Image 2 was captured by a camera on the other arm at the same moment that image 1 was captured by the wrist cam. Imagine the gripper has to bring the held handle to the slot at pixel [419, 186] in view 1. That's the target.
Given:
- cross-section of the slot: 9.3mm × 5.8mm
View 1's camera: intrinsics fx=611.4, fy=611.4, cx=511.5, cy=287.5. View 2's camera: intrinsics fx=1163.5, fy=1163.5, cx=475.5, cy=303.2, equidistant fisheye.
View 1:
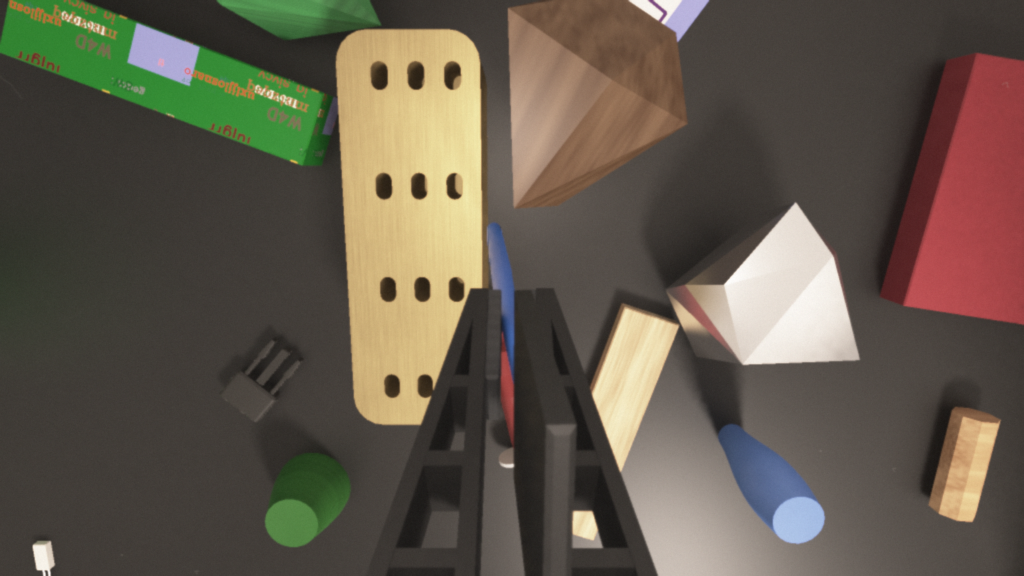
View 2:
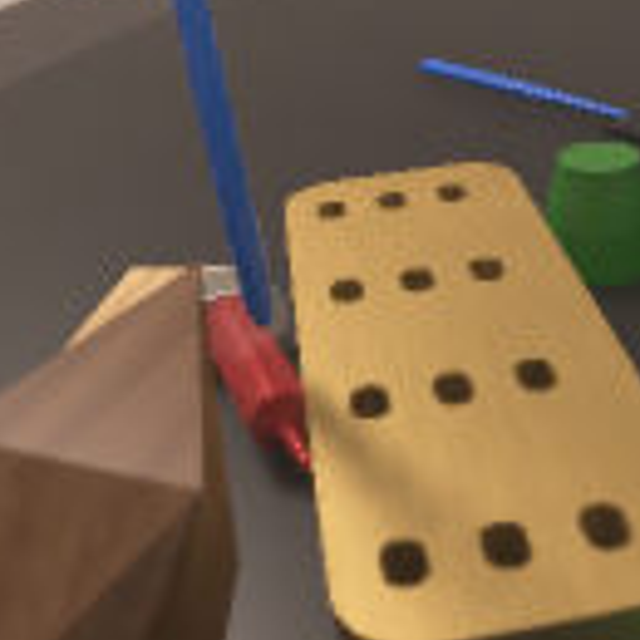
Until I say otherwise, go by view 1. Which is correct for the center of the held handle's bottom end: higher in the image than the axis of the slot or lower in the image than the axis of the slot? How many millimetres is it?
15 mm lower

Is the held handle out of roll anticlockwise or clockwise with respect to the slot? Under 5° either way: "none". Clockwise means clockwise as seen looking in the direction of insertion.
none

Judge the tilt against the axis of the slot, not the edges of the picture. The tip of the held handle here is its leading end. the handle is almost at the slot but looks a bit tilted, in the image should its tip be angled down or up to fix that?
its tip should be angled down.

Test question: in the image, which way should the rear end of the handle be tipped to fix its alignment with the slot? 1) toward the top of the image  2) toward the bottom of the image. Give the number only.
1

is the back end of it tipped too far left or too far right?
right

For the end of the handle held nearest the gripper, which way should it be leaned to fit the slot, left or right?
left

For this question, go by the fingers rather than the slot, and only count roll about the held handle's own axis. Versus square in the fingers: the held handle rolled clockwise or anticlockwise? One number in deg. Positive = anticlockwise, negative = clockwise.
0
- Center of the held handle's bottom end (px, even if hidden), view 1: (493, 232)
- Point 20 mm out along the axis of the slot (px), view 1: (409, 188)
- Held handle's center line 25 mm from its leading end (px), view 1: (496, 248)
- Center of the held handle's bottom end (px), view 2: (264, 320)
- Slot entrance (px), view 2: (453, 388)
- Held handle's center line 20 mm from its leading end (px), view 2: (234, 197)
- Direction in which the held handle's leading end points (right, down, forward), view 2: [0.15, 0.90, 0.40]
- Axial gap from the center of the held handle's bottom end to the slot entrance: 8 mm
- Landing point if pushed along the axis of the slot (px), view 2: (272, 364)
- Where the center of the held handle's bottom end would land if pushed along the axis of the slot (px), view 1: (494, 229)

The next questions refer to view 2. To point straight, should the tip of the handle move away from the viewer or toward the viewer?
away

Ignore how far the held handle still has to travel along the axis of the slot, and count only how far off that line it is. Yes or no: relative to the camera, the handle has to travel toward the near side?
Yes

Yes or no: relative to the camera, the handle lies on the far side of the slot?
Yes
